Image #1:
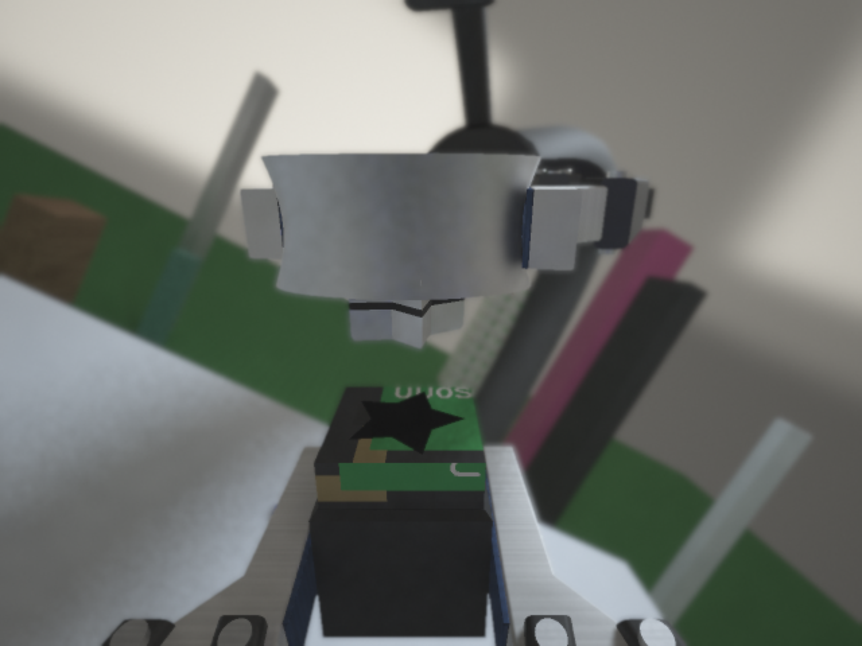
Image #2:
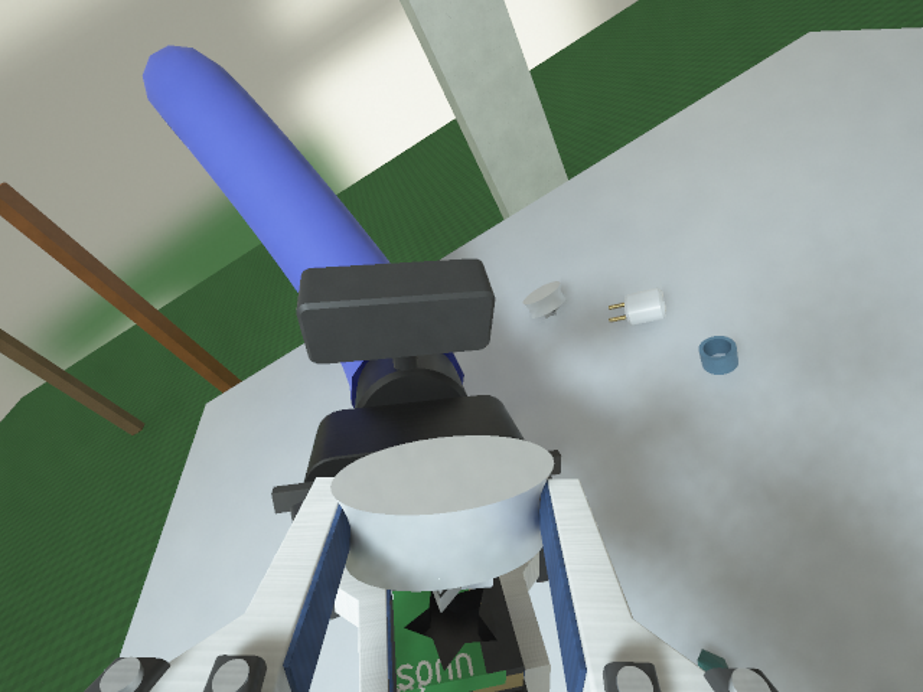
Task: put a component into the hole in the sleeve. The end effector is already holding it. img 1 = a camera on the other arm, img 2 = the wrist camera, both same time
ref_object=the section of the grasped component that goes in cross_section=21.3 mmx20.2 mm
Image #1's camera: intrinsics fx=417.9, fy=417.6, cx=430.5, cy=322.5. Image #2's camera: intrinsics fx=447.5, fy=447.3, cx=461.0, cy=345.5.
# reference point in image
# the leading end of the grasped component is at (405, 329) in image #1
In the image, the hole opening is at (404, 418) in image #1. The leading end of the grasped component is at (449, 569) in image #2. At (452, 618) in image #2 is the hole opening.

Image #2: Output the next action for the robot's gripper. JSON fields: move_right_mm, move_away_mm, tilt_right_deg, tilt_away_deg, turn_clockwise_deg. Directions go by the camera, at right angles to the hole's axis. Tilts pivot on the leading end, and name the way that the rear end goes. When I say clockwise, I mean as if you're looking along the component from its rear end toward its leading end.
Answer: {"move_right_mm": 0.4, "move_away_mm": 0.3, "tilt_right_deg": 0, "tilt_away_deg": 0, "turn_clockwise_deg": 0}
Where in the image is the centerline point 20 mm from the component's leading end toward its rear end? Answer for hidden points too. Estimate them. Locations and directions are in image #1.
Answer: (402, 221)
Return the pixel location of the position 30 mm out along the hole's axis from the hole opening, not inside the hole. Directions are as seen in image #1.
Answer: (401, 274)
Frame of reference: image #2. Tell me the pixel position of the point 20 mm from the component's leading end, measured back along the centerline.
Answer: (447, 507)
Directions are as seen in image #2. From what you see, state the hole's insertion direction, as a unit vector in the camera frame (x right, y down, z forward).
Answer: [0.01, 0.89, 0.45]
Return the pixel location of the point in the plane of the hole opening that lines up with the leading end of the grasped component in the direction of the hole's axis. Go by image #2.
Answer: (450, 619)
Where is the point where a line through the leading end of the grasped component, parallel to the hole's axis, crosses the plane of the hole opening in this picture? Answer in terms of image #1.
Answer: (406, 418)
